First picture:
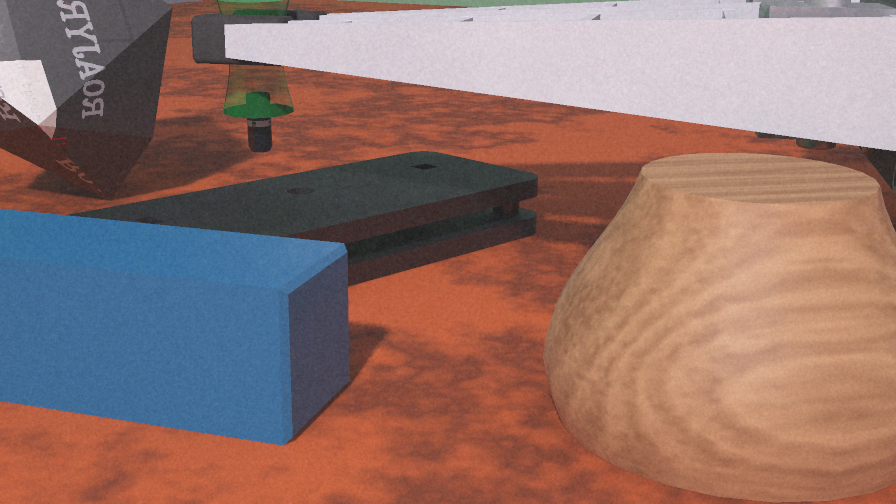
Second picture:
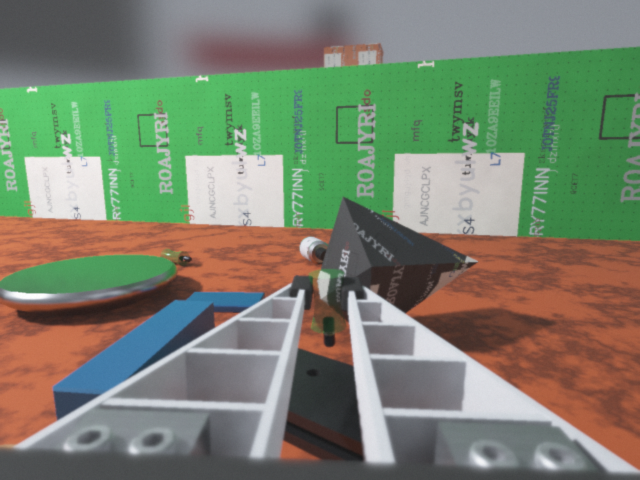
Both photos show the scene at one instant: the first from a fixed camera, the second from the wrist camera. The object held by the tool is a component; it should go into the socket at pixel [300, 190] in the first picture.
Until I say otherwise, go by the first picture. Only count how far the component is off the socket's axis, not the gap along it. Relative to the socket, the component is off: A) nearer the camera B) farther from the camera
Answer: B
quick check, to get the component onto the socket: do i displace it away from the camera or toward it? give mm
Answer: toward the camera, 8.6 mm
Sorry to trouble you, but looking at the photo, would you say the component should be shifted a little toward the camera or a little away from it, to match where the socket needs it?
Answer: toward
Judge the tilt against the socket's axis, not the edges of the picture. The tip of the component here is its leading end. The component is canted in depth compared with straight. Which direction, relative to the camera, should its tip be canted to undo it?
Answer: Toward the camera
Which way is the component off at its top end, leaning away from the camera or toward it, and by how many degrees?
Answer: Toward the camera, 3°
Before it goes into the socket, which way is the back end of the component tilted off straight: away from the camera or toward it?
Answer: The back end is tilted 3° toward the camera.
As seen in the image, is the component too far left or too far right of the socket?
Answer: Too far left
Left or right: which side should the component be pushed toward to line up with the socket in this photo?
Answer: right
